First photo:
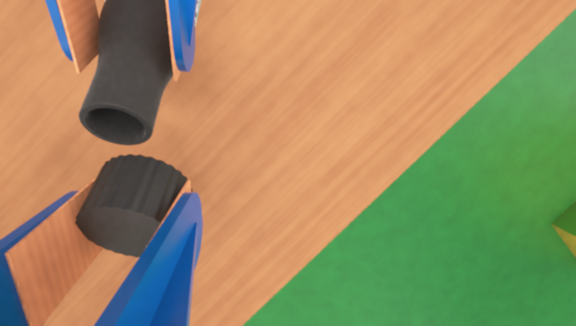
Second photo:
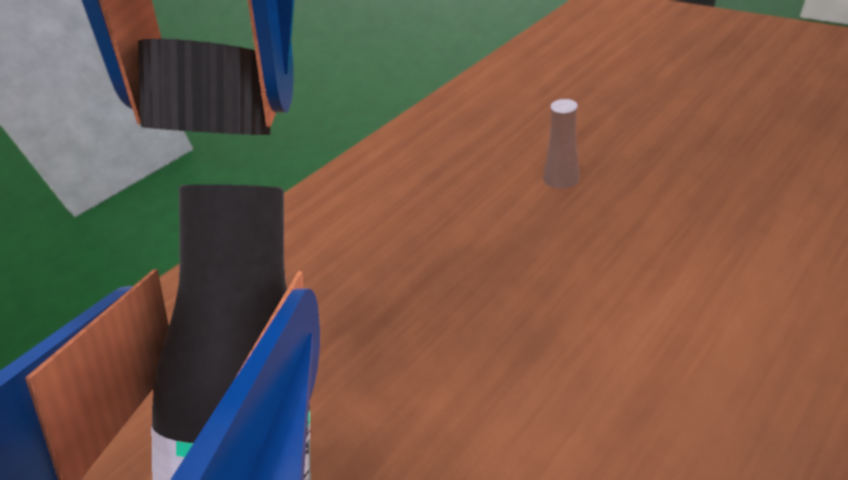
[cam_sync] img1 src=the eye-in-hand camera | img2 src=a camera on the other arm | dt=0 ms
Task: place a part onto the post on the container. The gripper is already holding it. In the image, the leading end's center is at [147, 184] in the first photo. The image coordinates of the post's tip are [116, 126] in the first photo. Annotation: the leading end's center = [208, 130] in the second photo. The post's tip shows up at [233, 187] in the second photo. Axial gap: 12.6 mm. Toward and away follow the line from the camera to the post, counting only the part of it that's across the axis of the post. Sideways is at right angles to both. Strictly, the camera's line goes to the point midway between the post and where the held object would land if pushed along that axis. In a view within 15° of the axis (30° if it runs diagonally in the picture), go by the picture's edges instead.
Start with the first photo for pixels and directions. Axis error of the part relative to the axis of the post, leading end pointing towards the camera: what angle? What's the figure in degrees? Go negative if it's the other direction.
-7
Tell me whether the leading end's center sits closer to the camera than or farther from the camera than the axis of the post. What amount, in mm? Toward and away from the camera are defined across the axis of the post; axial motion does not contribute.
Farther, 6.1 mm
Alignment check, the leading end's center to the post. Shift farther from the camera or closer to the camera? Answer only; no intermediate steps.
Closer
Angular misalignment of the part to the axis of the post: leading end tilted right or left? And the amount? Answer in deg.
Right, 7°
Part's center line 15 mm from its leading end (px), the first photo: [130, 228]
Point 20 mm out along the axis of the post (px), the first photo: [95, 188]
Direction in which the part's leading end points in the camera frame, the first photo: [0.06, -0.75, 0.66]
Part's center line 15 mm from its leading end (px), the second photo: [207, 58]
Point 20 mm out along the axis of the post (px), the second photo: [232, 85]
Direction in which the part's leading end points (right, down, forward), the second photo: [-0.07, 0.98, 0.20]
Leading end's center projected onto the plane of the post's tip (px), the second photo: [208, 189]
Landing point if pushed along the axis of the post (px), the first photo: [156, 148]
